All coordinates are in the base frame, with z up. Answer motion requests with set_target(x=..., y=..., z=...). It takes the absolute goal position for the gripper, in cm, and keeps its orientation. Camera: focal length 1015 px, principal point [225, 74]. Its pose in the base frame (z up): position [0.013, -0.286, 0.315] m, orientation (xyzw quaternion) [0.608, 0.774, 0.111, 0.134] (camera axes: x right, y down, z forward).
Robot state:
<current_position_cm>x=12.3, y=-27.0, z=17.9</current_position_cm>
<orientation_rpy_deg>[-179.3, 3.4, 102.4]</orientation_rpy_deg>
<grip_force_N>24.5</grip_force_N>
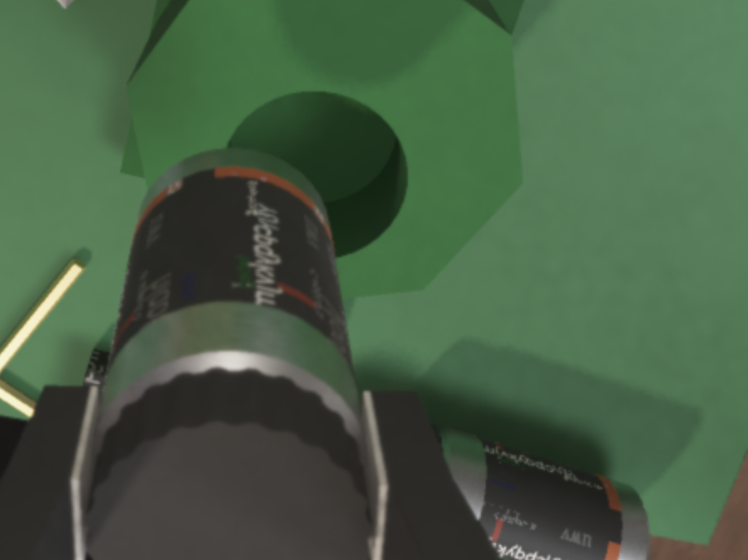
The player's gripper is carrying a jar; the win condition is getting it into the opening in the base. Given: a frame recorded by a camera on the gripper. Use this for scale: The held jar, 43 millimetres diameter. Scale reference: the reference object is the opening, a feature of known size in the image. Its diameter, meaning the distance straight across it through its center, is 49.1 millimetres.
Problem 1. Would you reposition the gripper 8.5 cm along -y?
set_target(x=12.3, y=-35.5, z=17.9)
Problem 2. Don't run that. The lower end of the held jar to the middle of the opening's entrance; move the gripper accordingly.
set_target(x=12.5, y=-25.0, z=13.7)
